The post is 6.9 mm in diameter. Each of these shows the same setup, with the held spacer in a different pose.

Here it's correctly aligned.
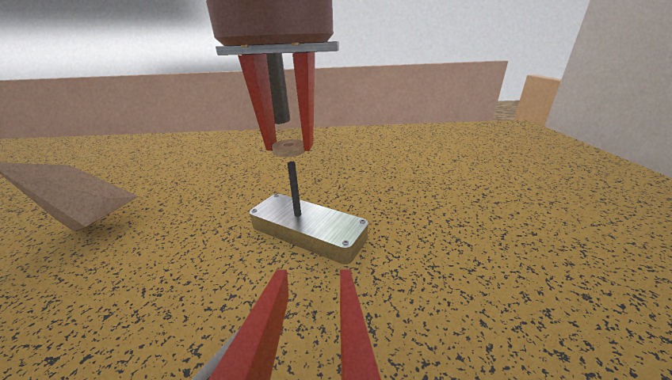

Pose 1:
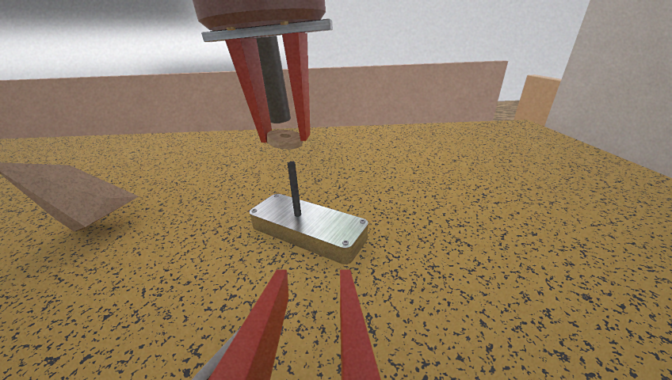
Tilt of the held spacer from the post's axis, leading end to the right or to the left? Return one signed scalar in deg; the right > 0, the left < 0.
-10

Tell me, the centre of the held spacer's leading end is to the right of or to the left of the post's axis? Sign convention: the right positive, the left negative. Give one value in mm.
-2.8

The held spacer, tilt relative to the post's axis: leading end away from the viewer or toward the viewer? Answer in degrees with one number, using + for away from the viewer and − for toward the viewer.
3
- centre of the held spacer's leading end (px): (285, 142)
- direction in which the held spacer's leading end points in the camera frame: [-0.15, 0.85, 0.51]

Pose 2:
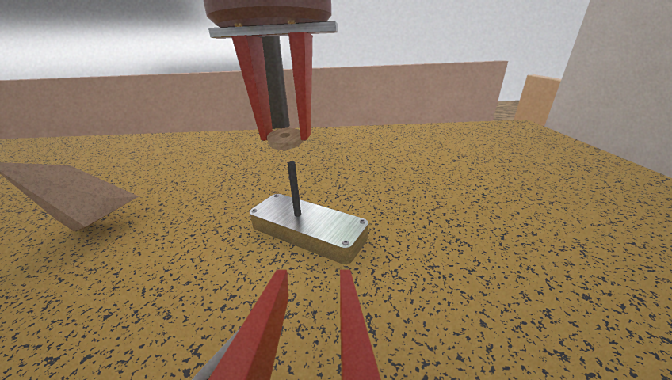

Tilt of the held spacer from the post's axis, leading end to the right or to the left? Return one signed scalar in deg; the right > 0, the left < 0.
1

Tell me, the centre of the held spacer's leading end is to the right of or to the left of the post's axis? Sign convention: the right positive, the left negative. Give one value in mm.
-2.1

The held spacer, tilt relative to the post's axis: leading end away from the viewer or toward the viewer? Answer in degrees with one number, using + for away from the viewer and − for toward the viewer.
7
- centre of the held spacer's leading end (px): (285, 141)
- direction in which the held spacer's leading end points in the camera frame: [0.03, 0.80, 0.60]

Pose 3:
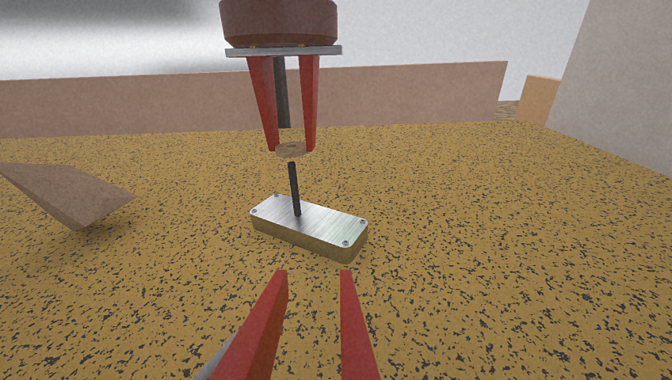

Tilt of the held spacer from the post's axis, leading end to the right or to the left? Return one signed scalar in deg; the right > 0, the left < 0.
1

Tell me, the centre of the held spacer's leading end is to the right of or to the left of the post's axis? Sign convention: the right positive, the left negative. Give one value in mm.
2.0

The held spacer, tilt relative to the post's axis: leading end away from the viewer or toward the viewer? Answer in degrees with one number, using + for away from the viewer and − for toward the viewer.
-3
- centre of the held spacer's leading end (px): (292, 152)
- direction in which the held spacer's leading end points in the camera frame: [0.06, 0.89, 0.45]
